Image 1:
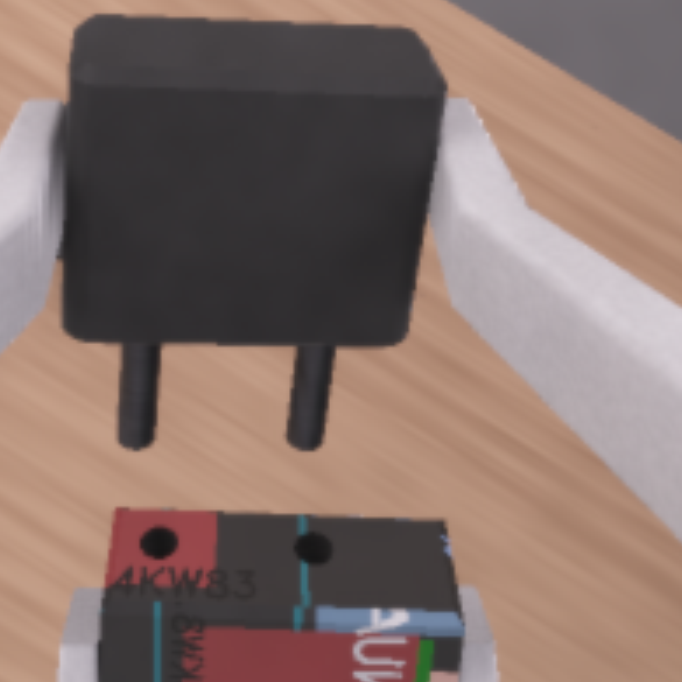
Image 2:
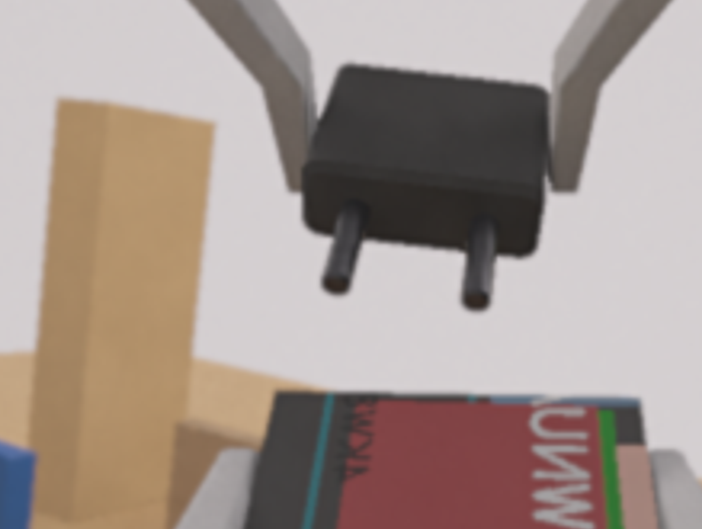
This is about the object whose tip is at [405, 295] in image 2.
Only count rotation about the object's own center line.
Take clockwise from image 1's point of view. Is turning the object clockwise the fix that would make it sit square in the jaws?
Yes
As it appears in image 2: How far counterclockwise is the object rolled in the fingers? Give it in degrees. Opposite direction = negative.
-4
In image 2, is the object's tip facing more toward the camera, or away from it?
Toward
